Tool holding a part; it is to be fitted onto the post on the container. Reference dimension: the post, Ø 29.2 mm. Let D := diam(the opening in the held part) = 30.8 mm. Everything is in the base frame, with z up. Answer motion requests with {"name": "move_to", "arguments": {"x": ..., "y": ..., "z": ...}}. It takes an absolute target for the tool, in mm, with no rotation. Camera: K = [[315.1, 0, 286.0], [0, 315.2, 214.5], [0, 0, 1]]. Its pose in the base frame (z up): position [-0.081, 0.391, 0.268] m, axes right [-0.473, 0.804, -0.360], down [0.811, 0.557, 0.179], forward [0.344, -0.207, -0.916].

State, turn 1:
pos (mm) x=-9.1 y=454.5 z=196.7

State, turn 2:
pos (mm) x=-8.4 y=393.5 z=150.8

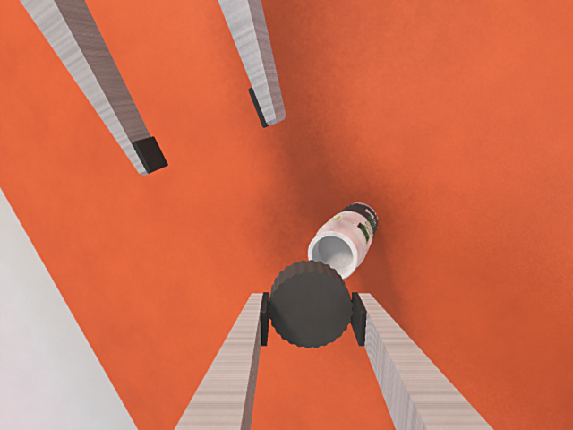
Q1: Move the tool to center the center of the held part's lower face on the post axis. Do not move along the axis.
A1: {"name": "move_to", "arguments": {"x": -12.7, "y": 391.3, "z": 150.8}}
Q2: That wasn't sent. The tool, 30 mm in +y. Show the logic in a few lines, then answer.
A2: Now at x=-8.4 y=393.5 z=150.8
Move by x=0.0 y=30.0 z=0.0
x: -8.4 + 0.0 = -8.4
y: 393.5 + 30.0 = 423.5
z: 150.8 + 0.0 = 150.8
Answer: {"name": "move_to", "arguments": {"x": -8.4, "y": 423.5, "z": 150.8}}
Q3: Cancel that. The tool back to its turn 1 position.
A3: {"name": "move_to", "arguments": {"x": -9.1, "y": 454.5, "z": 196.7}}
